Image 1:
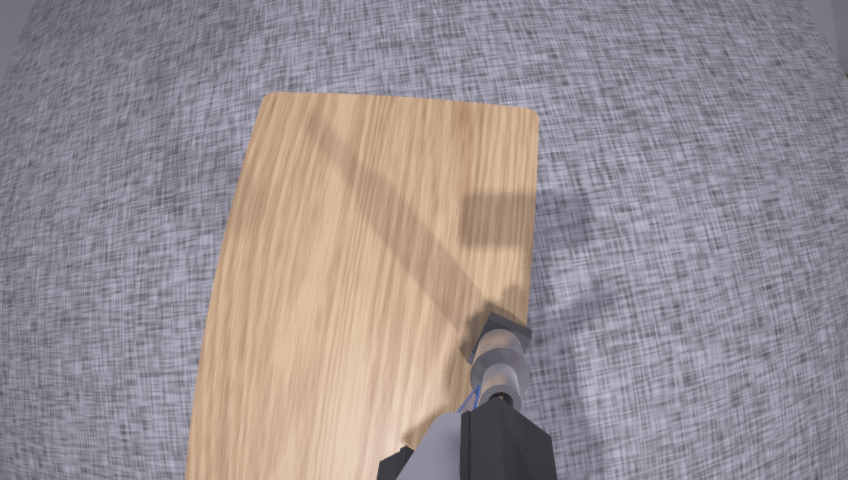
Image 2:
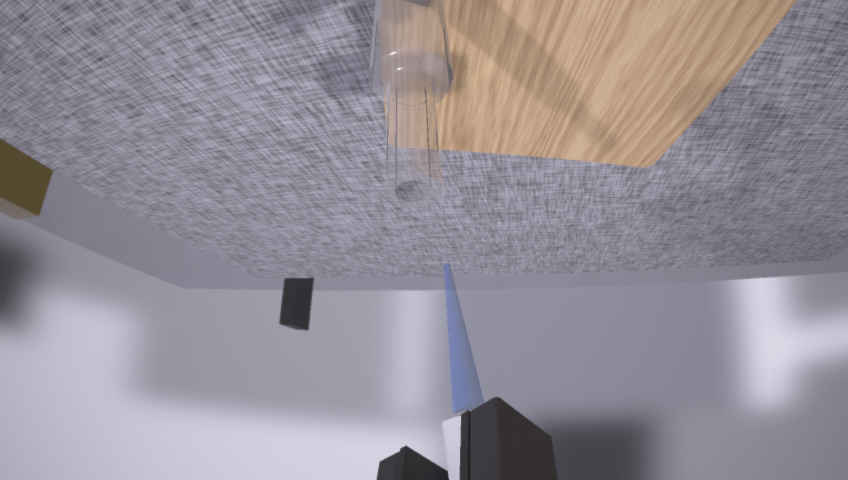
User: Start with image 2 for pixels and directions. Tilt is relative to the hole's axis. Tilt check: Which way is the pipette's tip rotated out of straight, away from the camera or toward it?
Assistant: The tip is rotated 4° away from the camera.

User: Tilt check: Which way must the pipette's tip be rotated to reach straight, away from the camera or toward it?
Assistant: The tip must be rotated 4° toward the camera.

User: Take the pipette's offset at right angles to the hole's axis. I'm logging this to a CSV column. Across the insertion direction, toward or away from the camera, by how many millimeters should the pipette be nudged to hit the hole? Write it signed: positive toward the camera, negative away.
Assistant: 9.8

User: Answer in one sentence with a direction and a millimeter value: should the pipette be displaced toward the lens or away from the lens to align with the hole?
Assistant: It should be displaced 9.8 mm toward the lens.

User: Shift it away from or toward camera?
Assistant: Toward

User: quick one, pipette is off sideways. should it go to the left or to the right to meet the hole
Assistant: to the left

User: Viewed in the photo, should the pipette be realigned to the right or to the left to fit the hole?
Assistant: Left

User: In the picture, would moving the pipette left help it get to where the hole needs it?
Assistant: Yes

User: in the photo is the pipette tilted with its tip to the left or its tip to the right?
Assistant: left

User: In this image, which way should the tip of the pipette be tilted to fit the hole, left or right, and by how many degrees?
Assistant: Right, 4 degrees

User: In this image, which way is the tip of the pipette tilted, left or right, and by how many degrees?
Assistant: Left, 4 degrees
